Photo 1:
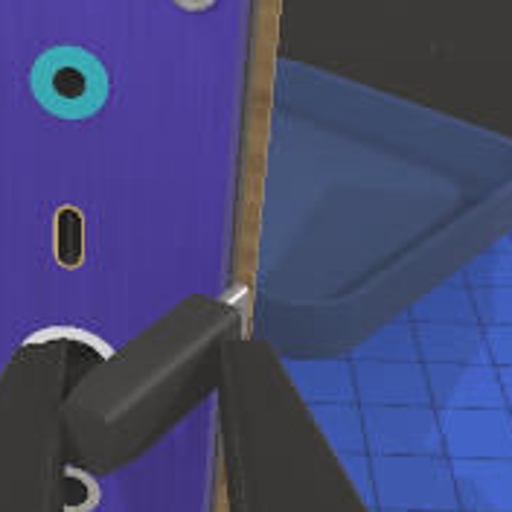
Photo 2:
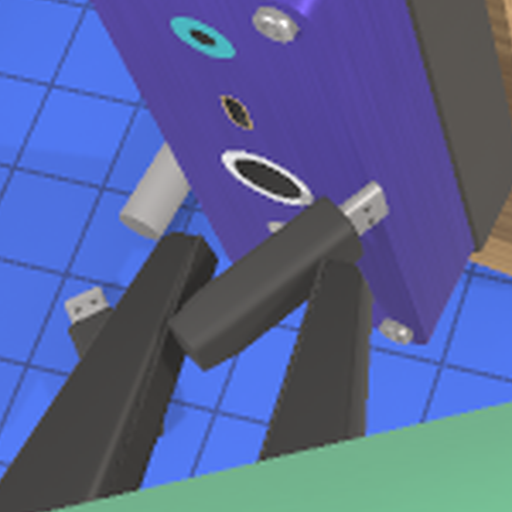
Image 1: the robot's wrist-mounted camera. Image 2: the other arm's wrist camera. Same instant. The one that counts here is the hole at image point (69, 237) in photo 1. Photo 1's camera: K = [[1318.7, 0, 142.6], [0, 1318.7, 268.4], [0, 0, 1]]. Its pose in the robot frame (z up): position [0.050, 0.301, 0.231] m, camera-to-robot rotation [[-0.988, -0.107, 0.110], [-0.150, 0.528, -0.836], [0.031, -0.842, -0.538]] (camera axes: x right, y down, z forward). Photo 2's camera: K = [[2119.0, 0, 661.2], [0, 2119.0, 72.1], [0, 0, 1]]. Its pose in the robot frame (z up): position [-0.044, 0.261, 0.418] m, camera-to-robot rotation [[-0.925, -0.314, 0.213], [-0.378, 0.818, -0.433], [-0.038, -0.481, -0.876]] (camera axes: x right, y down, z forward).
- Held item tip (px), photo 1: (240, 310)
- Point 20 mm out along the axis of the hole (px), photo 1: (36, 321)
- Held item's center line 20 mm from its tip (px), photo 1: (160, 376)
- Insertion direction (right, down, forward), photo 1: [0.15, -0.53, 0.84]
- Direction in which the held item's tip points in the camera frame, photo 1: [0.55, -0.39, 0.74]
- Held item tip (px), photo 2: (381, 196)
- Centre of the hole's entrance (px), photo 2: (237, 112)
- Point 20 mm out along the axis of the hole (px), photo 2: (173, 226)
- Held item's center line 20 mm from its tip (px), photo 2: (275, 278)
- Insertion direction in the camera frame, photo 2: [0.38, -0.82, 0.43]
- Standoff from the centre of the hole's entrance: 2.0 mm
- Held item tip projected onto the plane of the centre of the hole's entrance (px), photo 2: (387, 185)
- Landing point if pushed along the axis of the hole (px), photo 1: (242, 301)

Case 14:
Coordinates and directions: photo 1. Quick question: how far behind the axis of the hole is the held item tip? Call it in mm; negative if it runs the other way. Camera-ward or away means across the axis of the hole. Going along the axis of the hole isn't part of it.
+2.8

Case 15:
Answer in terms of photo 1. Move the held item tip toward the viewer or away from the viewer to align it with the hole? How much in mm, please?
2.8 mm toward

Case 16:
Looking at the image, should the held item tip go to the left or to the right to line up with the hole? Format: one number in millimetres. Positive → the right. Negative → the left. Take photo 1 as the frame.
-24.7

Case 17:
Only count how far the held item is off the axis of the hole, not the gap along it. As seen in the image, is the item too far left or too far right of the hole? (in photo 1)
Too far right
